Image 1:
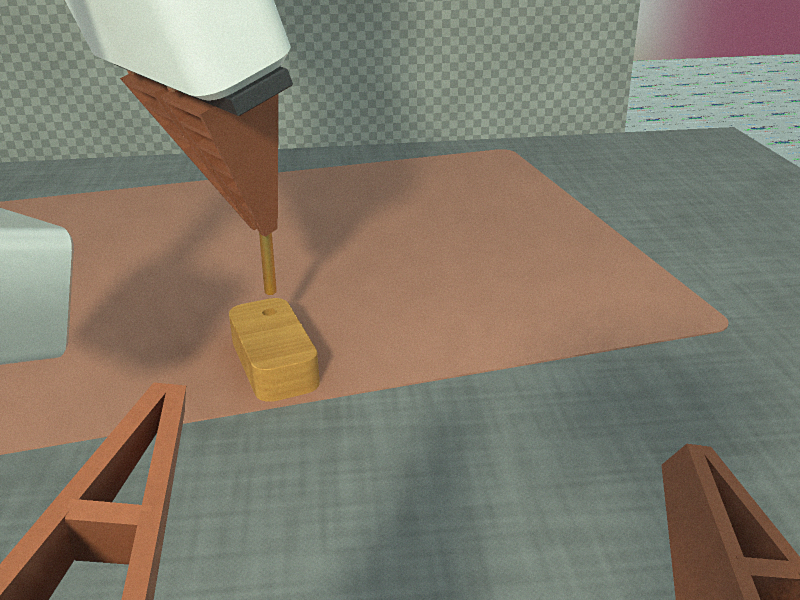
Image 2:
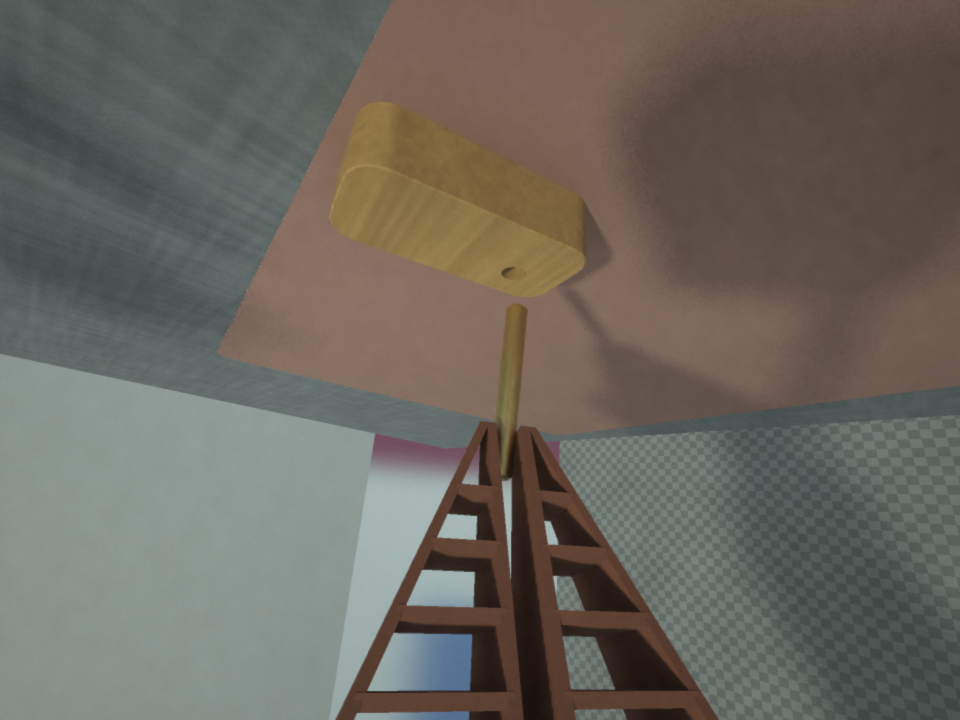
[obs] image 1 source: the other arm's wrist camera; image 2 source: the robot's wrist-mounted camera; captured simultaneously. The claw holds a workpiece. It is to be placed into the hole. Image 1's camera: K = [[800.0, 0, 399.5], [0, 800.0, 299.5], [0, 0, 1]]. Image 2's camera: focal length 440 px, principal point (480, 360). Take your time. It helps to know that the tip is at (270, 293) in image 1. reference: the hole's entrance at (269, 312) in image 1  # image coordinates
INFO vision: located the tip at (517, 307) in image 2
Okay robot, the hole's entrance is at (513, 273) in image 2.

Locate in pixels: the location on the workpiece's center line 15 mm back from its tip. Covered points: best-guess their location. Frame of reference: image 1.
(267, 261)
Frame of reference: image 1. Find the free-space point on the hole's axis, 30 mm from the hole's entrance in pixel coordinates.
(262, 246)
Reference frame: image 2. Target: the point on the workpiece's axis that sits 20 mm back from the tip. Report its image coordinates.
(509, 387)
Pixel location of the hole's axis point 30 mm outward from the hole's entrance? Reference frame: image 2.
(506, 396)
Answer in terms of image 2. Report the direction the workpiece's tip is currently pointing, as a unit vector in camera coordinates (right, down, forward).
[0.12, -0.93, 0.34]
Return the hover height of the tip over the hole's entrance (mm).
7.1
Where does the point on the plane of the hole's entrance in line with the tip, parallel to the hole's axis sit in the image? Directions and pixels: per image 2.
(519, 280)
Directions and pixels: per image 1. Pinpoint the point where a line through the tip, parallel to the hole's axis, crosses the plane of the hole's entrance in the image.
(272, 308)
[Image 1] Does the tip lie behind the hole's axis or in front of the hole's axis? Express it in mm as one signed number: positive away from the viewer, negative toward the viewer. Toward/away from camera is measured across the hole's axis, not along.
3.1
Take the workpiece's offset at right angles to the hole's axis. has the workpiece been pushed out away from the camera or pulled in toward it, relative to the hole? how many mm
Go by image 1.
pushed out away from the camera, 3.1 mm
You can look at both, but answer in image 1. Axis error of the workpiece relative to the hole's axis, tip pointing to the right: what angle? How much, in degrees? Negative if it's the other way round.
-1
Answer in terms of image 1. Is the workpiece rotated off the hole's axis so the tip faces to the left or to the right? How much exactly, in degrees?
1 degree left
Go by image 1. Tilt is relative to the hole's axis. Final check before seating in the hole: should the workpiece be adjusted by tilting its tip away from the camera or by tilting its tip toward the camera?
It should be adjusted by tilting its tip 2° toward the camera.
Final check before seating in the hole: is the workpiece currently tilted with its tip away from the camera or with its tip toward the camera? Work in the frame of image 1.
It is tilted with its tip 2° away from the camera.
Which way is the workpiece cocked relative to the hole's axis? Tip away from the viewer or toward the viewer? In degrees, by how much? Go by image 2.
1 degree away
